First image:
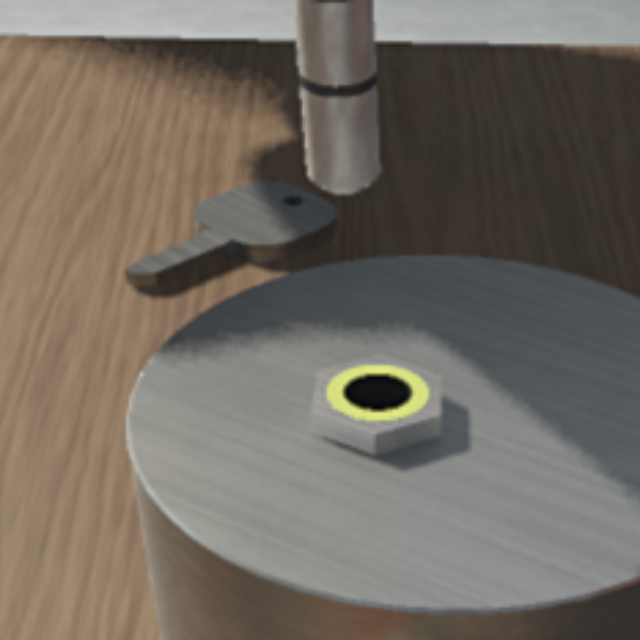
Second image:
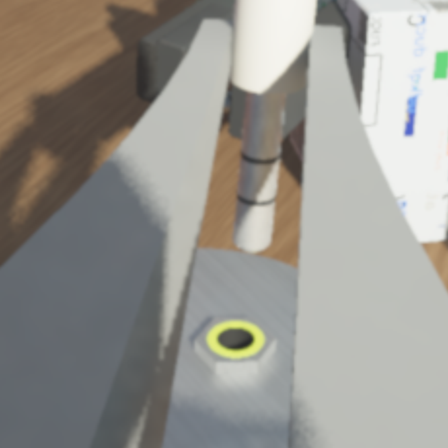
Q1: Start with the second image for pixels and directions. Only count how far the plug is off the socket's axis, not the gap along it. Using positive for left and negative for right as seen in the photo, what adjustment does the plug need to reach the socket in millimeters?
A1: +2.1 mm
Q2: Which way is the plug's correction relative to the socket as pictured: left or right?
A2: Left
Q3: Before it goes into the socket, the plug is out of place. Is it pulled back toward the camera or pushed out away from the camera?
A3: Pulled back
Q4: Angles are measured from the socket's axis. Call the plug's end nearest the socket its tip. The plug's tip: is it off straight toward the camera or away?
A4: Toward, by 3.5°.
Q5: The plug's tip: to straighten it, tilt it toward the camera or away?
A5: Away, by 3.5°.
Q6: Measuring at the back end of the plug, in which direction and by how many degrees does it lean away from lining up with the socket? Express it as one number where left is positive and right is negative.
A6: -3.2°
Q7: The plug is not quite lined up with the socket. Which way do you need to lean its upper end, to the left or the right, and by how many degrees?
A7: To the left, 3.2°
